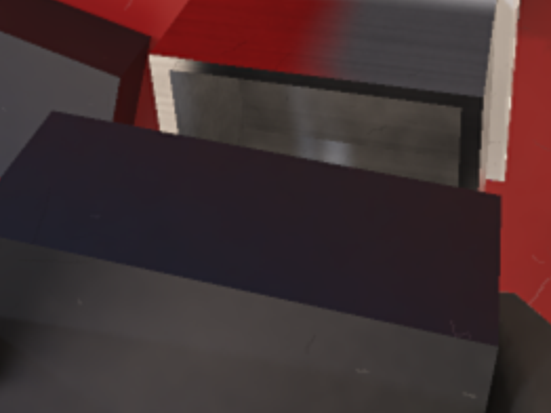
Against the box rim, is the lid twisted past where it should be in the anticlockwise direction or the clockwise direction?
clockwise
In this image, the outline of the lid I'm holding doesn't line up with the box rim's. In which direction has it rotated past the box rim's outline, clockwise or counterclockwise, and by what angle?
Clockwise, 5°.
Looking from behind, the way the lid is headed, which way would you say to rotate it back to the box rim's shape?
Counterclockwise.
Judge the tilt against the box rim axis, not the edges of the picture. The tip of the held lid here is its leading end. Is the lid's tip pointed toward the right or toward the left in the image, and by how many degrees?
Toward the left, 2°
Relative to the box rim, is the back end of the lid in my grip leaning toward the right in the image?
Yes
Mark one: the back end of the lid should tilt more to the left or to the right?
left
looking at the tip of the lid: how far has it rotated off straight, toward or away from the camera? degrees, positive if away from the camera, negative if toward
+2°
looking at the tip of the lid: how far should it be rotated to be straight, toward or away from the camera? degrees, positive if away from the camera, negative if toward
-2°
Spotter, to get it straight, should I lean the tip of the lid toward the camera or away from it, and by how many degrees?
Toward the camera, 2°
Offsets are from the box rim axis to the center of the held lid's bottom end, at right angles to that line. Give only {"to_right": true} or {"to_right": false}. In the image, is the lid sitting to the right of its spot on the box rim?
{"to_right": false}
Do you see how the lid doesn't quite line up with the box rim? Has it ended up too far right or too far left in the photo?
It's ended up too far left.
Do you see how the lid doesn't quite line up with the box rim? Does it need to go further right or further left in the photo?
It needs to go further right.
